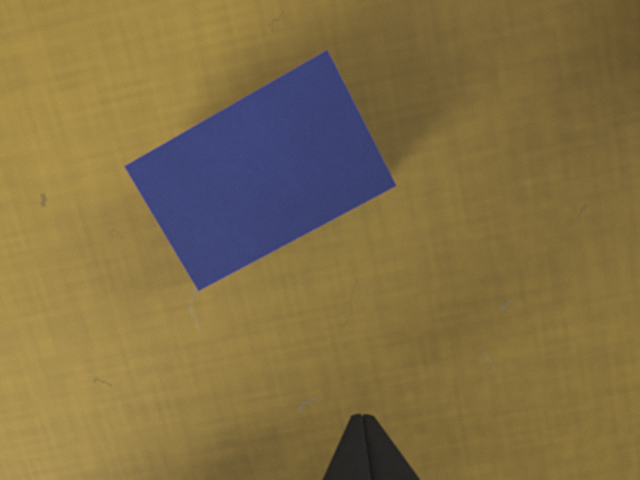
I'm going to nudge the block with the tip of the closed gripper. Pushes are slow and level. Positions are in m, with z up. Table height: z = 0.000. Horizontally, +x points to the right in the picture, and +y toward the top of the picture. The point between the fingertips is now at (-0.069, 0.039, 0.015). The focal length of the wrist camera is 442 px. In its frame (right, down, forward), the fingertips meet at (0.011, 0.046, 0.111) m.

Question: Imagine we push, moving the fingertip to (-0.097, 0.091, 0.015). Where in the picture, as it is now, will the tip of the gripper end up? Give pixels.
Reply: (249, 215)

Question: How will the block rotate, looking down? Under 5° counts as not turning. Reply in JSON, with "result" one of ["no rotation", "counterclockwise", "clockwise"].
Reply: {"result": "clockwise"}
